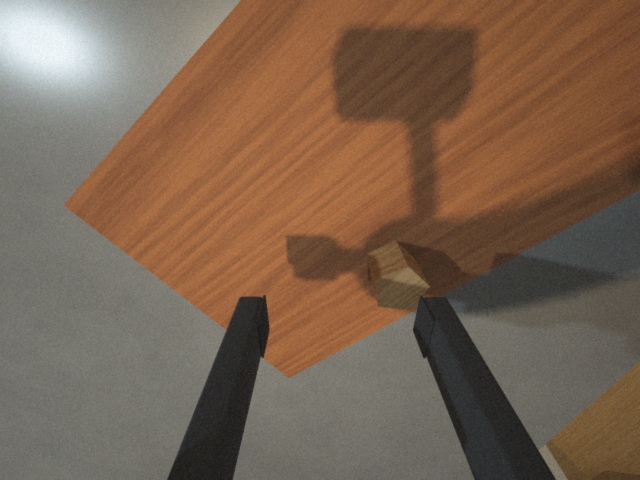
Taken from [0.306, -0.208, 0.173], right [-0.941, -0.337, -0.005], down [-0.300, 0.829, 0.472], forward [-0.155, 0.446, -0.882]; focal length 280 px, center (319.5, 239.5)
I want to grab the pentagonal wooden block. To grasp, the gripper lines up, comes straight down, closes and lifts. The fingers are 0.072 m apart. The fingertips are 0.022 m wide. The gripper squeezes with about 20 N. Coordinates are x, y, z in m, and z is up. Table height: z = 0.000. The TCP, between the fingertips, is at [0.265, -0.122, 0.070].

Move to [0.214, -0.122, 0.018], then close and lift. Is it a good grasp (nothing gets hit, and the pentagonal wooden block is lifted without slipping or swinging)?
Yes

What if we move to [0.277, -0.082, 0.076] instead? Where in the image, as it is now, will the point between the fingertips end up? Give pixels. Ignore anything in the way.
[292, 369]

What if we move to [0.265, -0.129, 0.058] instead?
[345, 287]

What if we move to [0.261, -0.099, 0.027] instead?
[330, 293]

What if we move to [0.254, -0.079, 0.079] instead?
[331, 387]
